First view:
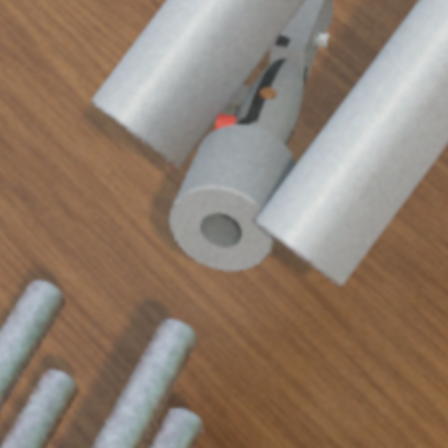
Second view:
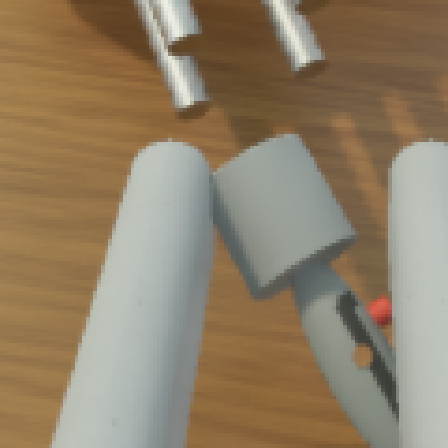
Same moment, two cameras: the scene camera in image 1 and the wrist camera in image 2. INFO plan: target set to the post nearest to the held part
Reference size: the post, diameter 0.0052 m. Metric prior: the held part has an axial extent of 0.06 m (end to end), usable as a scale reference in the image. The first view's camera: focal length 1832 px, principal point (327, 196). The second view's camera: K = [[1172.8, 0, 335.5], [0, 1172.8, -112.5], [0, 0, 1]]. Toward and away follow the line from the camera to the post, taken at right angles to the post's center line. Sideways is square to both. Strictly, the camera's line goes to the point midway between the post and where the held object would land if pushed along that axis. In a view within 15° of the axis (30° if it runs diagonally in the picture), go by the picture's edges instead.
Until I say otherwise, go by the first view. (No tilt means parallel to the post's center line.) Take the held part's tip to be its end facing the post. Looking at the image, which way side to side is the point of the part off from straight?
Right
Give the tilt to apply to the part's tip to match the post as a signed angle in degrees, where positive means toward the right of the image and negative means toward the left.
-4°
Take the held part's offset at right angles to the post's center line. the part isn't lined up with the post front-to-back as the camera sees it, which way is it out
back, away from the camera
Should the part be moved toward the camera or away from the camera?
toward the camera
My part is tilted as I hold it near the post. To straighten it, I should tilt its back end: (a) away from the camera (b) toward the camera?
b
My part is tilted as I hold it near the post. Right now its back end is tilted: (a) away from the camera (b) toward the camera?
a
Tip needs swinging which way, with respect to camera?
Away from the camera.
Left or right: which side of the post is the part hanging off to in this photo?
left
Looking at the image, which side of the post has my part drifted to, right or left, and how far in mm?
Left, 2 mm
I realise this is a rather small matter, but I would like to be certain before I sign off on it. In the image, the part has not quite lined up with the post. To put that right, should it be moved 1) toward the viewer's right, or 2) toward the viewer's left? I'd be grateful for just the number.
1
